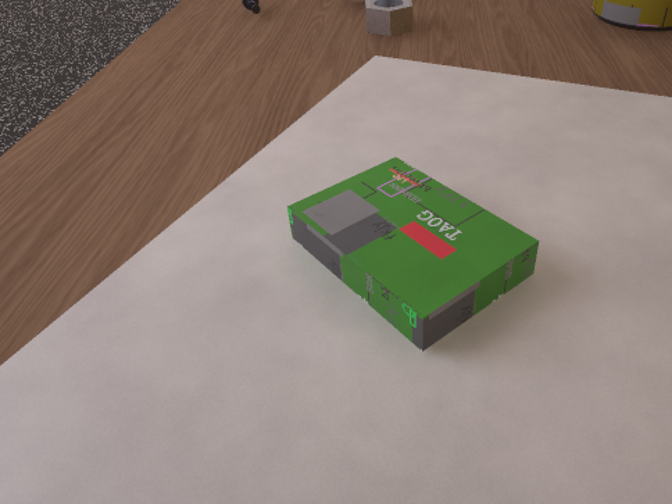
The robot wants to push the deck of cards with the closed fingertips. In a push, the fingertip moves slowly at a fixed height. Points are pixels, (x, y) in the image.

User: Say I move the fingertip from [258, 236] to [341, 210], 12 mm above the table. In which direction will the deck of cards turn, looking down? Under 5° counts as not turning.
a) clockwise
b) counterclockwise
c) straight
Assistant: a
